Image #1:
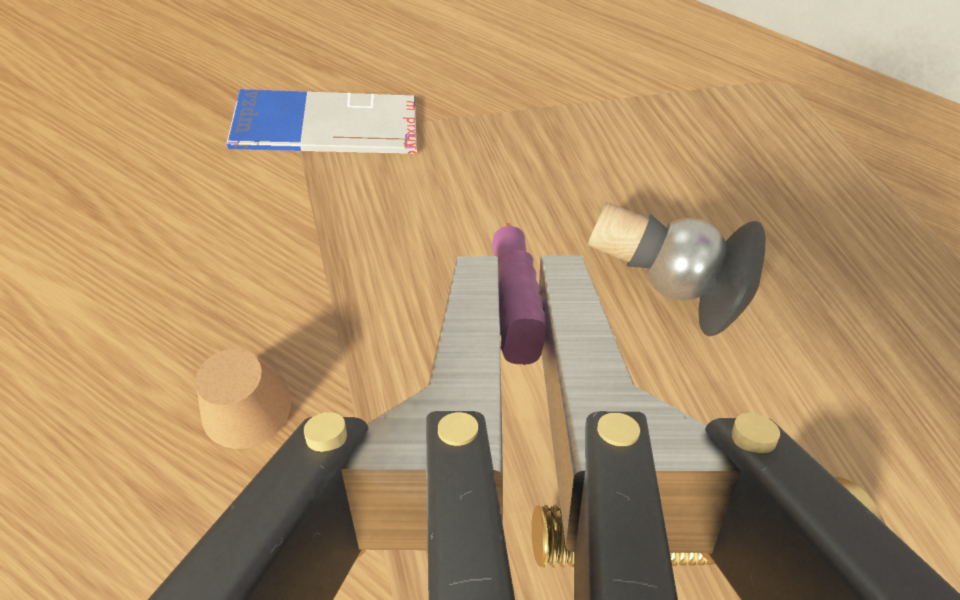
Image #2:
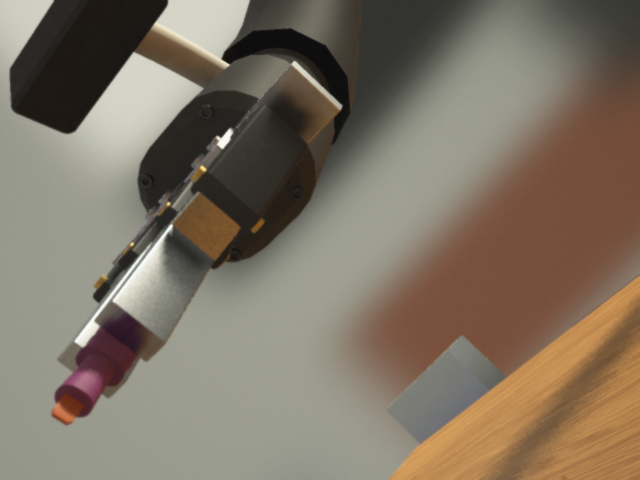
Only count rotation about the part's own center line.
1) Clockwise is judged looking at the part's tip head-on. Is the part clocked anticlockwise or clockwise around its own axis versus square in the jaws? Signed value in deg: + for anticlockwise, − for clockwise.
8

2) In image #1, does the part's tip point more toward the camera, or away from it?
Away

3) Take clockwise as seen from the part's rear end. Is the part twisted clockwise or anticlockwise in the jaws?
Clockwise

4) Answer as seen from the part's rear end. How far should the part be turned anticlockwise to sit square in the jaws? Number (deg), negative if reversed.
8
